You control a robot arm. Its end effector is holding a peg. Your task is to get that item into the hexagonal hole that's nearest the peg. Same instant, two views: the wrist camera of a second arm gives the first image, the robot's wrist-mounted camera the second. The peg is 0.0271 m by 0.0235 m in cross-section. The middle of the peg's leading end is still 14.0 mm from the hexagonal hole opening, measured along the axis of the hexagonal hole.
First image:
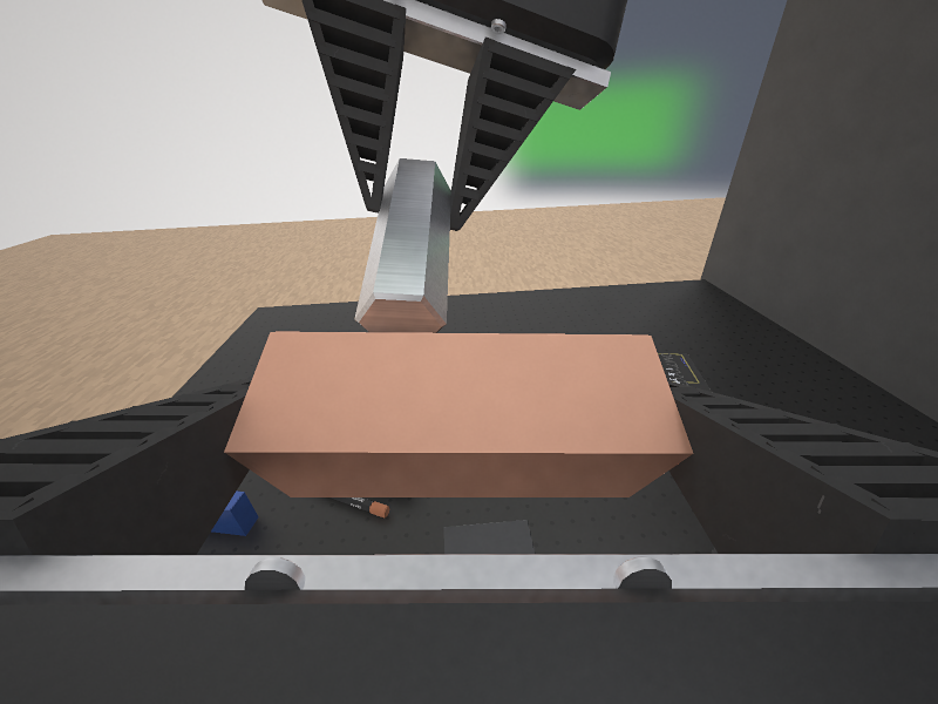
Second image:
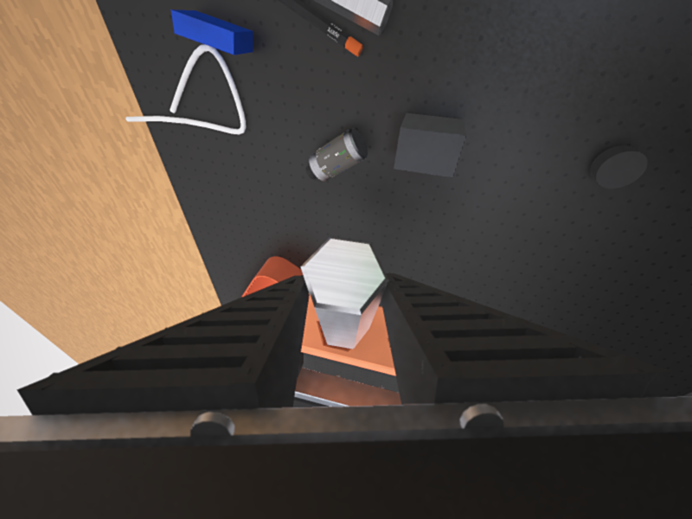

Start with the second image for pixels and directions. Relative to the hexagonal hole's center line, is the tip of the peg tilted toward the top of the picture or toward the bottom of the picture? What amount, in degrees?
0°

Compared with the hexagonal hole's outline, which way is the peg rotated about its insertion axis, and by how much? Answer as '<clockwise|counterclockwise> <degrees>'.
counterclockwise 4

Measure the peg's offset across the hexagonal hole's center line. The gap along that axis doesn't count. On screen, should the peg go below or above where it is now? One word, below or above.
above

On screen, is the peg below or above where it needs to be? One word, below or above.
below

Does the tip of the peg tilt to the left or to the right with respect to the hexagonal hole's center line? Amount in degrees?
0°
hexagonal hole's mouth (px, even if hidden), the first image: x=387, y=367
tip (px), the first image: x=400, y=324
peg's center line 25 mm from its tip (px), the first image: x=408, y=266
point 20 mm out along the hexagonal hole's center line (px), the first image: x=395, y=312
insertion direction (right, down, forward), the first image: [0.00, 0.82, -0.57]
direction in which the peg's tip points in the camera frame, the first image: [0.01, 0.82, -0.58]
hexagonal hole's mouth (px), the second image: x=340, y=326
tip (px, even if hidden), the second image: x=344, y=324
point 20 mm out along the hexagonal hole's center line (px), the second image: x=340, y=318
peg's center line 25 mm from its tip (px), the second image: x=344, y=312
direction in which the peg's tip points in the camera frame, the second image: [-0.01, 0.43, 0.90]
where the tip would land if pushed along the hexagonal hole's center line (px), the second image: x=344, y=329
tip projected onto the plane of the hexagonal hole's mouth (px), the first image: x=395, y=364
